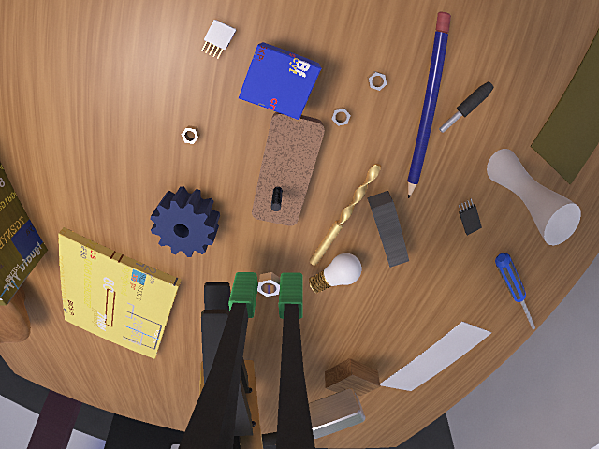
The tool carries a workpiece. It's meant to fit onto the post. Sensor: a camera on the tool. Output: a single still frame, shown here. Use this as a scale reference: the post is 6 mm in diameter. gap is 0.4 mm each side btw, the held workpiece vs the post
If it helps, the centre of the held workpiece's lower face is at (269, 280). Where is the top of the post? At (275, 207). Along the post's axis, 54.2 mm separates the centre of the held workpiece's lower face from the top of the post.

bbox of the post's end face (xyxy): [270, 203, 280, 211]
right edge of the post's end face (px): (280, 208)
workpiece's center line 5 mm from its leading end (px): (268, 288)
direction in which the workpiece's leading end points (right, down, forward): [0.00, -0.57, 0.82]
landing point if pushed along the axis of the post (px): (276, 214)
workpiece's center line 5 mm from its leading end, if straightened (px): (268, 288)
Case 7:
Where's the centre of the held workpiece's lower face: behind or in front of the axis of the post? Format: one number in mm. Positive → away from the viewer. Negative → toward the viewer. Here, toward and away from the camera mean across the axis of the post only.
+5
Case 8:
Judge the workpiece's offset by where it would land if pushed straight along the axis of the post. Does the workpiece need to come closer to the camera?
Yes.
